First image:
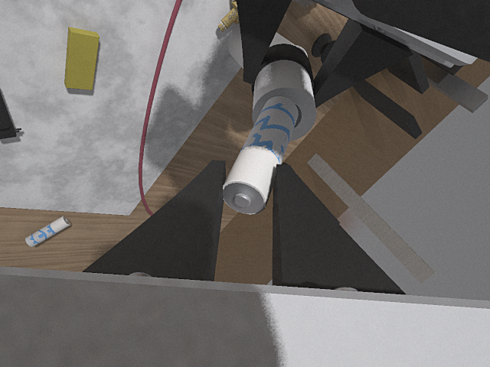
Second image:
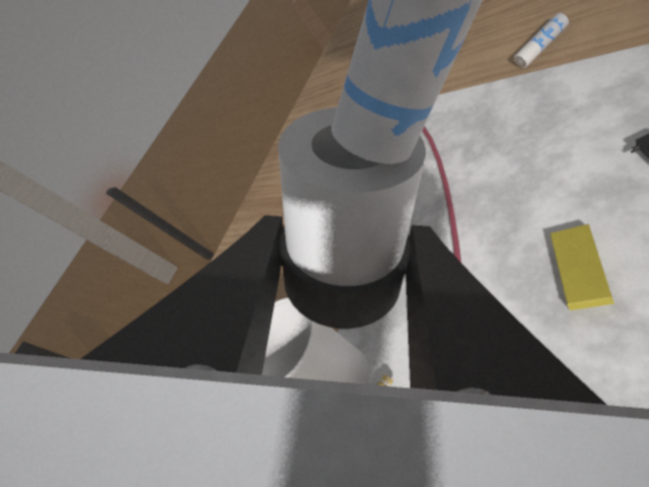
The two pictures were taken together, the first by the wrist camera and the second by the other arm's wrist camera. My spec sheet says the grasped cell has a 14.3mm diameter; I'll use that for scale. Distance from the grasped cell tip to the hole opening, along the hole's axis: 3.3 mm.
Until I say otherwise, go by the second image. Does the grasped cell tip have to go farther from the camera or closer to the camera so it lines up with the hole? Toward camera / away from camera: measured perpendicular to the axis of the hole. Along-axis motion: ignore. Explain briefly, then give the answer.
The second image: leading end at (371, 140), hole at (351, 144)
The first image: leading end at (280, 111), hole at (284, 116)
Let g be the gap along the axis, d the offset away from the second image's camera, and s the offset to the right in the second image
s ≈ 3.3 mm
In the second image it looks 0.8 mm out along the axis: 0.83 g + 0.56 d - 0.01 s = 0.8
In the first image it looks -1.2 mm across the axis (right is positive): -0.51 d - 0.86 s = -1.2
Solving: g = 3.2 mm, d = -3.2 mm
=> farther
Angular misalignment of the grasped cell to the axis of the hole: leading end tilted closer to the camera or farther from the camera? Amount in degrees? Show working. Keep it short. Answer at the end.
If it were straight, the grasped cell would be seen about 57° from end-on
It's seen about 63° from end-on
Its back end leans 63 - 57 = 6° farther from the camera, so its leading end points closer to the camera
=> closer, 6 degrees
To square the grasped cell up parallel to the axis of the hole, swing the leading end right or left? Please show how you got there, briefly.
Leading end at (371, 140)
20 mm back along its center line: (418, 15)
If it were straight, that would be at (385, 13)
The difference has a component of 34.1 px right
At about 7.38 px/mm, that's 34.1 / 7.38 = 4.6 mm
Its back end leans asin(4.6 / 20) = 13° that way, so its leading end points left
=> right
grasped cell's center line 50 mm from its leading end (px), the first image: (243, 198)
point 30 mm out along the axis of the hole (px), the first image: (286, 164)
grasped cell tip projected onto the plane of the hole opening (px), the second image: (369, 156)
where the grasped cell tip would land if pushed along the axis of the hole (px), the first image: (280, 107)
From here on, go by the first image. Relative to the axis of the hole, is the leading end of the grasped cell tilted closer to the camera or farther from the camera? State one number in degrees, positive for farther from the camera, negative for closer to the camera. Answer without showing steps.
2
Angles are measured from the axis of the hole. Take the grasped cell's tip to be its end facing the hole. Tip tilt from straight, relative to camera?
2° away from the camera.
